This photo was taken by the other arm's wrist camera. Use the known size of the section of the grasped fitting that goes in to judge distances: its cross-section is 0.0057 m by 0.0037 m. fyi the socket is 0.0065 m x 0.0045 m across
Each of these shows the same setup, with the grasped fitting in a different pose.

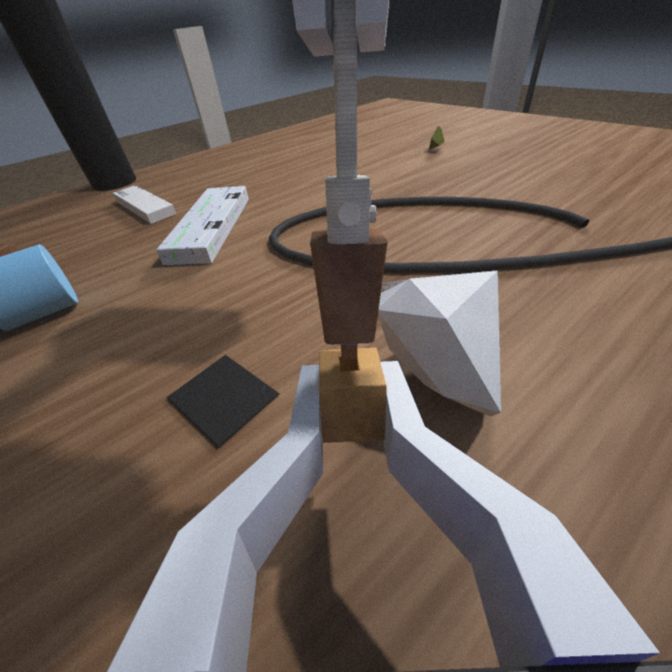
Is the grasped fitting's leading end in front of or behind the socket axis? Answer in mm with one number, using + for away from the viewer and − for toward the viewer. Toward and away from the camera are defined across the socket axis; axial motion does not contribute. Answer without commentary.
0.0

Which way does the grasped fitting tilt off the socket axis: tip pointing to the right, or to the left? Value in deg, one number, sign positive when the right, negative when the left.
0

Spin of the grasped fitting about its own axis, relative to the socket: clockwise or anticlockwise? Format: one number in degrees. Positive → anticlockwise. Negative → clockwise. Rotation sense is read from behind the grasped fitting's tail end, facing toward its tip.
0

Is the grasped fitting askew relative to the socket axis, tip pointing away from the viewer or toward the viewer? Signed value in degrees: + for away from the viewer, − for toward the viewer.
0

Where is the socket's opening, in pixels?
(348, 363)

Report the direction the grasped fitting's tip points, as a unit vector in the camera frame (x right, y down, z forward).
[0.04, 0.89, 0.45]

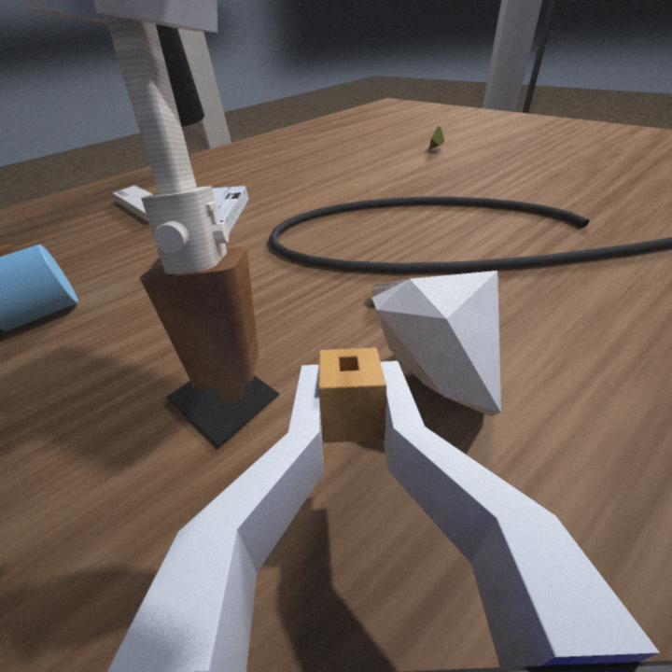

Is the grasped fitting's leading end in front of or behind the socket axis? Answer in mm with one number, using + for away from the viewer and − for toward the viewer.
-10.9

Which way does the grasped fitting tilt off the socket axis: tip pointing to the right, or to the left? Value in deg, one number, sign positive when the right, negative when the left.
3

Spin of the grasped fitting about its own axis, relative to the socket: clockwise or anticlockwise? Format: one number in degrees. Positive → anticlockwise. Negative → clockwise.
2

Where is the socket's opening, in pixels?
(348, 363)

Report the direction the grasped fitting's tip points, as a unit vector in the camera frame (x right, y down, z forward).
[0.10, 0.89, 0.45]

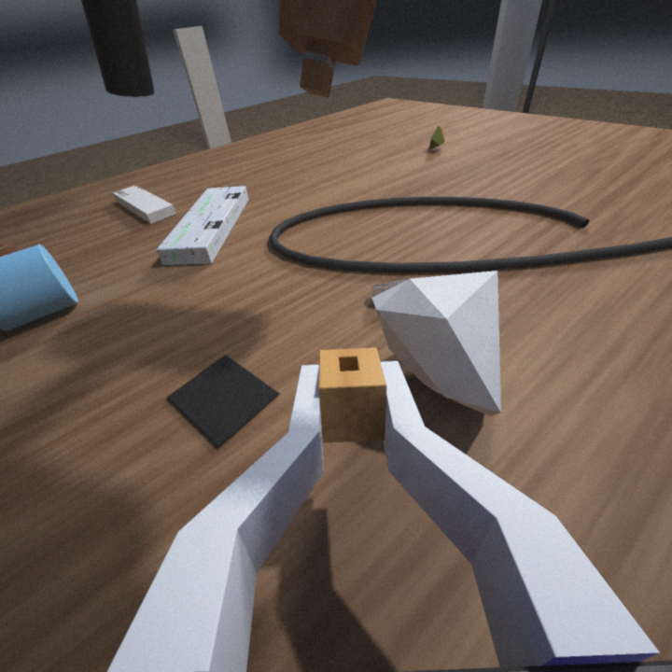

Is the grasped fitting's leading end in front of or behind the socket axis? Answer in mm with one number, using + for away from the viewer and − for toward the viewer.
-3.8

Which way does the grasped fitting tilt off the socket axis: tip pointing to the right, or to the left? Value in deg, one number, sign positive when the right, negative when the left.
-14

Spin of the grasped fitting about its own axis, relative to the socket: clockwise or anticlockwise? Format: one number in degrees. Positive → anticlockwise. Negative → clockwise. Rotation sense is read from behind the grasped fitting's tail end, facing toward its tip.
-13

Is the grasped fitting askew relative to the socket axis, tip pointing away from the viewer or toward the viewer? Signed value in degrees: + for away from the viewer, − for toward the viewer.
1

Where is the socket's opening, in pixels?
(348, 363)

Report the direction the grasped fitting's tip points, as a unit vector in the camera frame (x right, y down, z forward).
[-0.20, 0.87, 0.45]

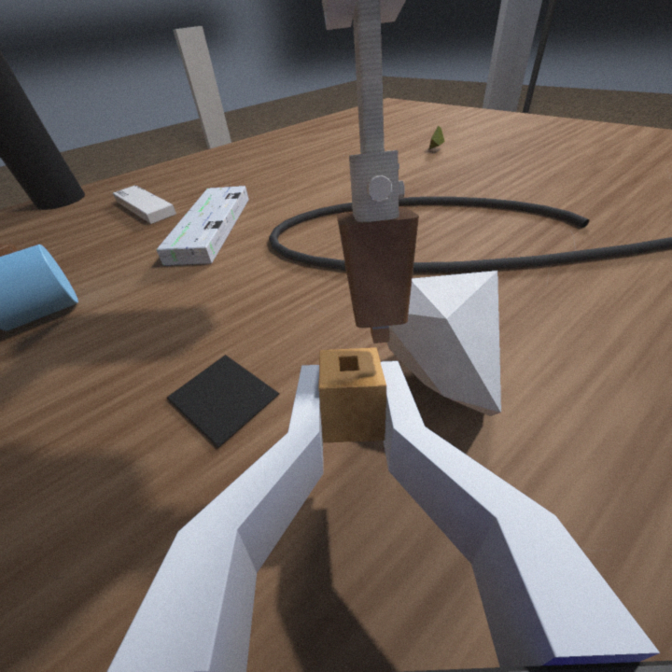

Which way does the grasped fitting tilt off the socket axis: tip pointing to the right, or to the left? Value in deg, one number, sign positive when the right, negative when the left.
3

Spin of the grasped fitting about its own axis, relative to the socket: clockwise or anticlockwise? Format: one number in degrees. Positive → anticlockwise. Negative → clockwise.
0

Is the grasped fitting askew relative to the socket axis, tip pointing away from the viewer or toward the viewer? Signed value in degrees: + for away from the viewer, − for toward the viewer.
0

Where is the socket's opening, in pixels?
(348, 363)

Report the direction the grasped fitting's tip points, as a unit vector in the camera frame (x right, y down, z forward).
[0.10, 0.89, 0.45]

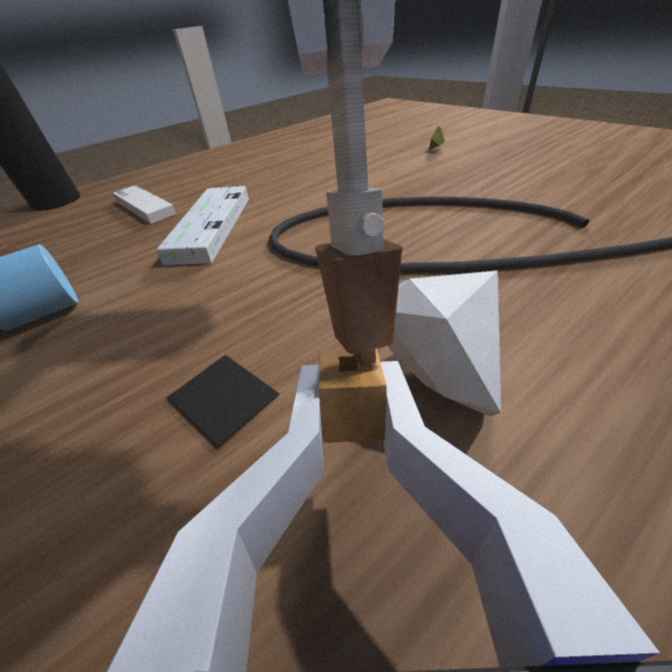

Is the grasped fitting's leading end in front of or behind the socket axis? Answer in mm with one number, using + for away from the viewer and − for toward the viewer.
1.1

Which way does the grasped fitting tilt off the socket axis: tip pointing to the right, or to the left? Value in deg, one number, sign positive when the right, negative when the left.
4

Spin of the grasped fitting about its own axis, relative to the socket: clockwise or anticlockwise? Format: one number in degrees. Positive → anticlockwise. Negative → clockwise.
18

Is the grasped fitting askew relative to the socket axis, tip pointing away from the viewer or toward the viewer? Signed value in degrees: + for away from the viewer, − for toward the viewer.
0

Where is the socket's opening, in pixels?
(348, 363)

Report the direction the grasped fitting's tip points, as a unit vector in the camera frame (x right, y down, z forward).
[0.10, 0.89, 0.45]
